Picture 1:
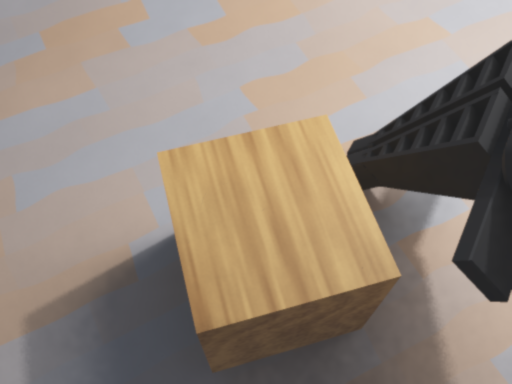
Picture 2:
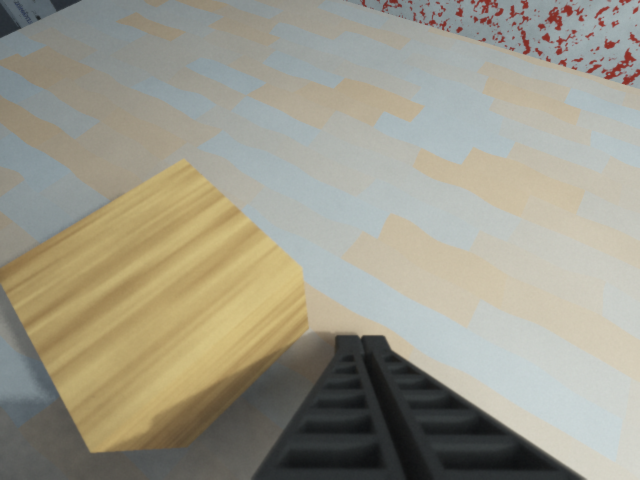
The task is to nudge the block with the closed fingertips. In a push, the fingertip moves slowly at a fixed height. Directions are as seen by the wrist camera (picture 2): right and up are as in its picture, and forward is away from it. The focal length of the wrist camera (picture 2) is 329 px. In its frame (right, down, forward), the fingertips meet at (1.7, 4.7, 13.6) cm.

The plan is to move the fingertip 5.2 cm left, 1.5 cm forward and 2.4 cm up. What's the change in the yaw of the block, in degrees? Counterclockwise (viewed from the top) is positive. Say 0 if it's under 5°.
26

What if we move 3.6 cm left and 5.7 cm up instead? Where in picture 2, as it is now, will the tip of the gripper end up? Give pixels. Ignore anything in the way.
(273, 215)

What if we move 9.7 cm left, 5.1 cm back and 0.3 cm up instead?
(5, 409)
